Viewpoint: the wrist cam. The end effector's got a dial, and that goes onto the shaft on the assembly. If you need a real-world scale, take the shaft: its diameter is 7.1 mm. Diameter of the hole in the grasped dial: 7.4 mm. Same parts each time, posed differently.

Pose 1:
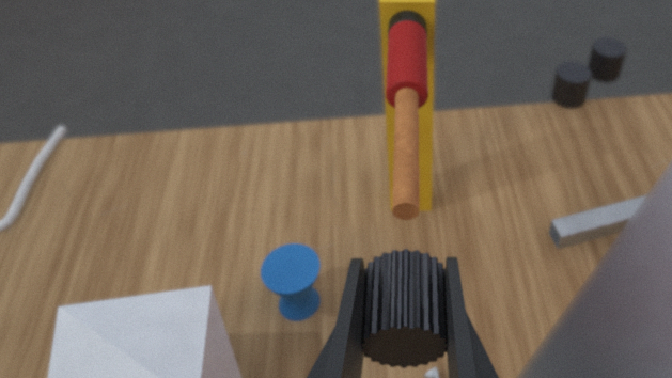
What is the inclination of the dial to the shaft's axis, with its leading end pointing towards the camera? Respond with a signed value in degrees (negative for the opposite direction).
0

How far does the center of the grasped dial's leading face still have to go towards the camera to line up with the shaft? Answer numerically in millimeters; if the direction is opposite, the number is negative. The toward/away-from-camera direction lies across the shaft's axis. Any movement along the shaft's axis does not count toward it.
0.0

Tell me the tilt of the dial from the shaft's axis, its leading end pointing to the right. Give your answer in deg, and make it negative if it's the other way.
0

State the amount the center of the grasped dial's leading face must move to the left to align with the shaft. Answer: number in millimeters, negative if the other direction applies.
0.0
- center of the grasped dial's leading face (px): (405, 272)
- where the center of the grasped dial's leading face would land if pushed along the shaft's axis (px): (405, 211)
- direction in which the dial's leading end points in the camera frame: [-0.02, -0.70, 0.72]

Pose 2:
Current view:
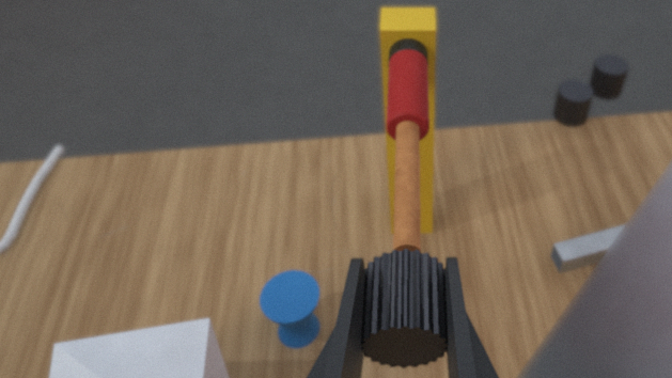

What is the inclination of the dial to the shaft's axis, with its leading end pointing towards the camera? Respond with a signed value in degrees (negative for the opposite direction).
0

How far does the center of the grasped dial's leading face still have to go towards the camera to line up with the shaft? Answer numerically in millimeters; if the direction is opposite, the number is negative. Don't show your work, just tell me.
-5.5

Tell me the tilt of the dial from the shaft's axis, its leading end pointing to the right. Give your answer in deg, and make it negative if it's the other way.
0

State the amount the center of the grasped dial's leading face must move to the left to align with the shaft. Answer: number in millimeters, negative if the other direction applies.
-0.3
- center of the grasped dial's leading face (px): (405, 272)
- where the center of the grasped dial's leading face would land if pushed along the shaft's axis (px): (405, 240)
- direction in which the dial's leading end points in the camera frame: [-0.02, -0.70, 0.72]

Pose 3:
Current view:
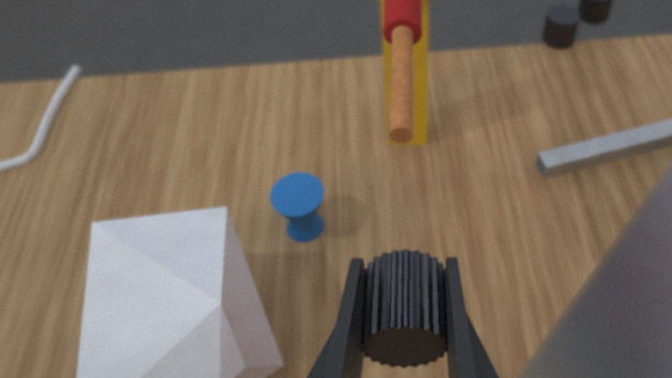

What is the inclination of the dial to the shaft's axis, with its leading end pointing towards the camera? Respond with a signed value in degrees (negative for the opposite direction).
-5

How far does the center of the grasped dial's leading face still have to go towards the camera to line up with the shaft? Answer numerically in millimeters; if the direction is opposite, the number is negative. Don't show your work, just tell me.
-4.1

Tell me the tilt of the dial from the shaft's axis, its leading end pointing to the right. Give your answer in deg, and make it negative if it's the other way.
0

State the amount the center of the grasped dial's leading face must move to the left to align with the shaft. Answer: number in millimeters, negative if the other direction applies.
1.3
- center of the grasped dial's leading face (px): (405, 272)
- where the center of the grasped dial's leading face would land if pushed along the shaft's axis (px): (406, 126)
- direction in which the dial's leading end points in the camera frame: [-0.02, -0.70, 0.72]

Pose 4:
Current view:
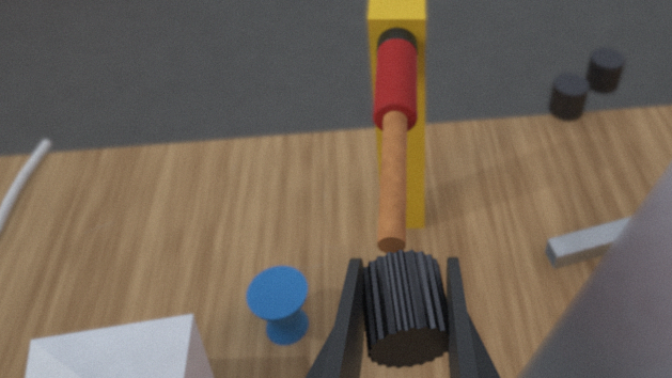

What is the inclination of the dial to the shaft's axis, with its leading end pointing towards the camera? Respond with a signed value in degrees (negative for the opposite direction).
1

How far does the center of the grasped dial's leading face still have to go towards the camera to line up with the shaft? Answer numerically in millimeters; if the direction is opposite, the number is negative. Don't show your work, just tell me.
0.0

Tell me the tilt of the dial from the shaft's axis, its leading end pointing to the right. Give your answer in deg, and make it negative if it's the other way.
-8

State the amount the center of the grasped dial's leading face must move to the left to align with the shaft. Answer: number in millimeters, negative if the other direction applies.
2.2
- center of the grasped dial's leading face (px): (399, 272)
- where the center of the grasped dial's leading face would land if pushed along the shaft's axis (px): (400, 245)
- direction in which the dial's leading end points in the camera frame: [-0.16, -0.71, 0.69]

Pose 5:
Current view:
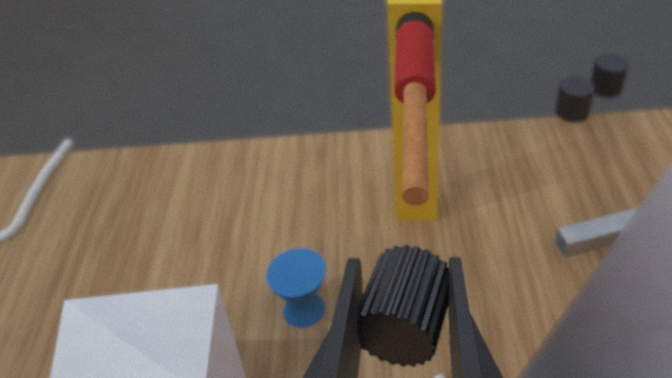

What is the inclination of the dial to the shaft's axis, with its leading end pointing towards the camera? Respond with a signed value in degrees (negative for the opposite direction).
-3

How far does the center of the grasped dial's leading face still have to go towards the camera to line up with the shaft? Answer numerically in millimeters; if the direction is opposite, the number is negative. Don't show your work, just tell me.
3.9

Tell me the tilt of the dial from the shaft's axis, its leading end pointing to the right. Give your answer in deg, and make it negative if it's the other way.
15

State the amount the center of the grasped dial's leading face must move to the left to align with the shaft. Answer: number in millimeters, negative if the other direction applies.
-0.1
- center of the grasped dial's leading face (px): (415, 272)
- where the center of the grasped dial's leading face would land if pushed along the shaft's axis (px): (415, 206)
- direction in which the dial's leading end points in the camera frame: [0.25, -0.59, 0.77]

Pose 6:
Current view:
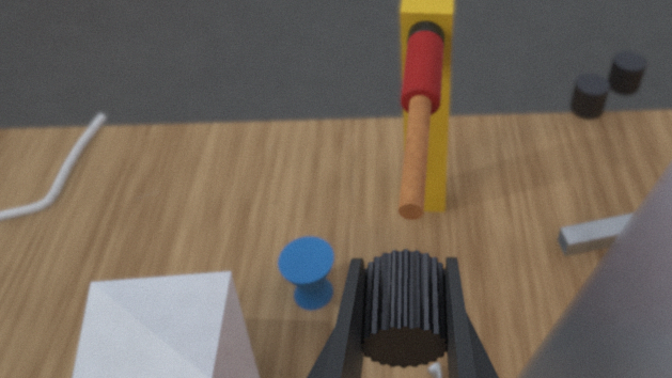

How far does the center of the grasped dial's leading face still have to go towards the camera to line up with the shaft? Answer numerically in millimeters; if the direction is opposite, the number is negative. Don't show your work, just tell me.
-8.9

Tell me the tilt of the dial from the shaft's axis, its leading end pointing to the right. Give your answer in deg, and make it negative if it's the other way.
-4
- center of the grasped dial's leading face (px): (405, 272)
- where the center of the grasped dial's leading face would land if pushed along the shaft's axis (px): (412, 191)
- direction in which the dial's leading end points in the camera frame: [-0.02, -0.70, 0.72]

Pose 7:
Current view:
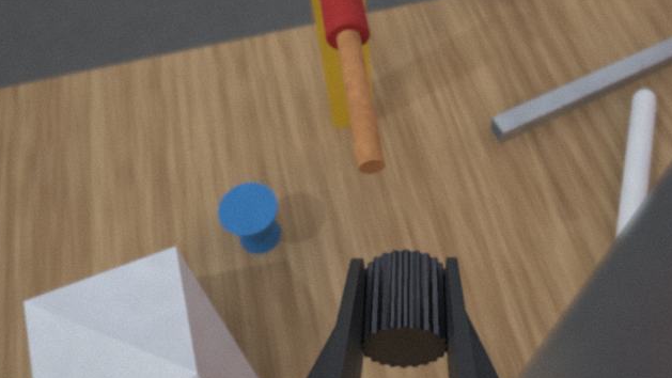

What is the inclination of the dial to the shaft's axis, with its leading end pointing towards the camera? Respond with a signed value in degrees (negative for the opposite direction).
-14

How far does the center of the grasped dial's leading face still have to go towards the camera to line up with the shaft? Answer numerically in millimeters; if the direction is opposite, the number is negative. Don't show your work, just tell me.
0.9

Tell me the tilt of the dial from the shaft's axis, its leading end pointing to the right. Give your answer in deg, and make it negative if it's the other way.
10

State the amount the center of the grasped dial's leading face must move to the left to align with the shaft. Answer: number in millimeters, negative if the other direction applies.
3.2
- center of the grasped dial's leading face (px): (405, 272)
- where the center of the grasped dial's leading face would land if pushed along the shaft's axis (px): (384, 166)
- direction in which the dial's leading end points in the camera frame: [-0.02, -0.70, 0.72]

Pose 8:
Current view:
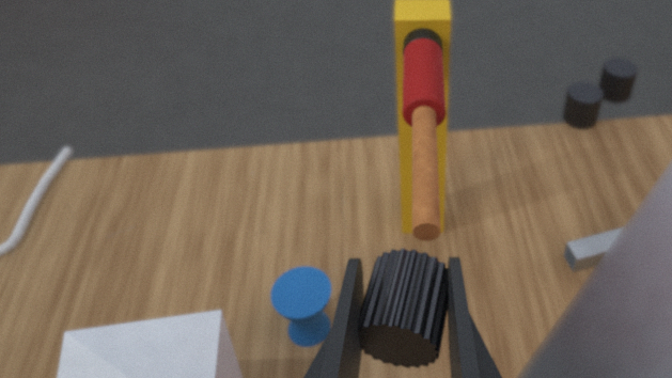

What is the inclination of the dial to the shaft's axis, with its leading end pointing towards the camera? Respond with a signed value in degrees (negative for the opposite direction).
2

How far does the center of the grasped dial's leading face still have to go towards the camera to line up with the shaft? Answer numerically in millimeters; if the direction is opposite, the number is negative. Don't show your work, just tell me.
0.7

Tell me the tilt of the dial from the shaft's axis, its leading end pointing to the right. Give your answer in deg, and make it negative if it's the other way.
12

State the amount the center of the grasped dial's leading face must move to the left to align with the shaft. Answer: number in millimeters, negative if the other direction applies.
-3.3
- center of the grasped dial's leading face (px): (413, 272)
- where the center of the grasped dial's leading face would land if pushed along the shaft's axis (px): (413, 234)
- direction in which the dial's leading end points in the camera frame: [0.19, -0.69, 0.70]
